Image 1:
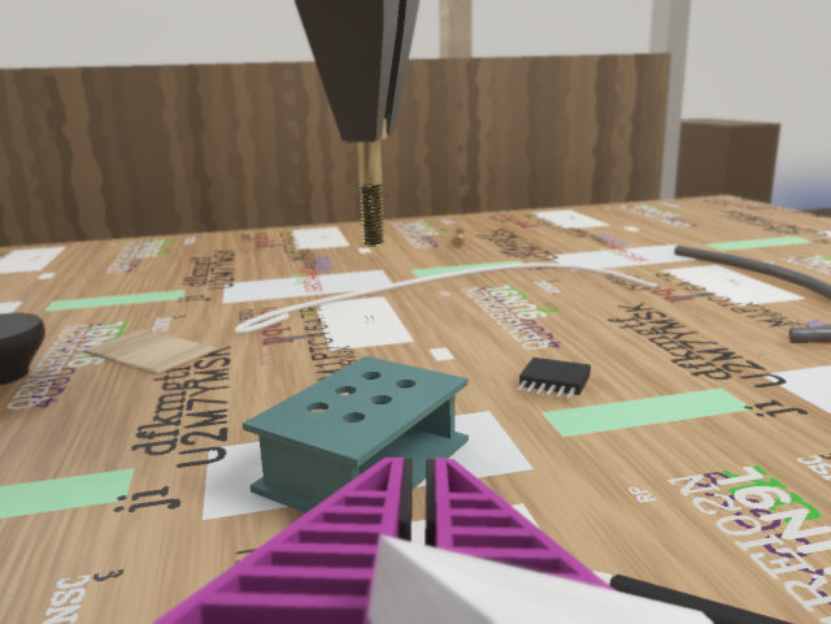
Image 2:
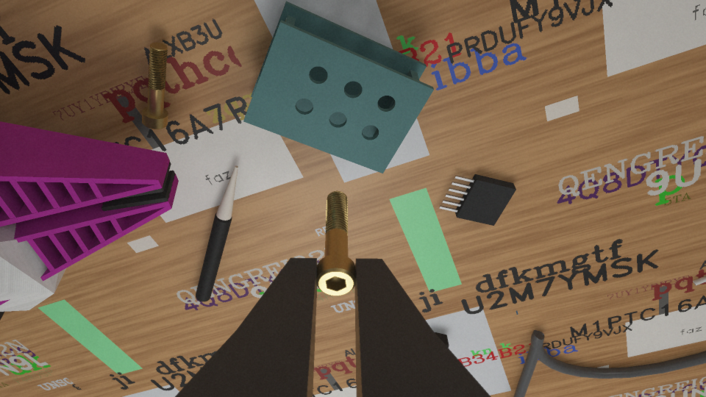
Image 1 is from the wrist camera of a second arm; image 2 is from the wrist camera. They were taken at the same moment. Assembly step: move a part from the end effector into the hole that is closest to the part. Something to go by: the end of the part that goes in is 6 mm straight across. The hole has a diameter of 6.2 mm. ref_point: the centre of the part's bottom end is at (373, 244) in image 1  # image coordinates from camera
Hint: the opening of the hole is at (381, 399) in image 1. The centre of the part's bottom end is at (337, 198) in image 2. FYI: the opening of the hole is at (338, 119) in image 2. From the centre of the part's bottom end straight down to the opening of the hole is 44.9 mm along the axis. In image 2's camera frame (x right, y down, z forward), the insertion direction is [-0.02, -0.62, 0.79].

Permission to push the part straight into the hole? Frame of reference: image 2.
Yes. It's lined up and straight, so push it straight in.
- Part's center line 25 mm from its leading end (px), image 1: (368, 147)
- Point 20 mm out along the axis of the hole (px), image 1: (378, 333)
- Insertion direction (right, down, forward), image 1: [0.03, 0.95, 0.31]
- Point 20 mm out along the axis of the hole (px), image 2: (337, 150)
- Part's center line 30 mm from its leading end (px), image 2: (336, 276)
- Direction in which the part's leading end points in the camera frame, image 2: [-0.02, -0.62, 0.79]
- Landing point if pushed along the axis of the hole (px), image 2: (337, 120)
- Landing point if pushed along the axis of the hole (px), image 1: (381, 399)
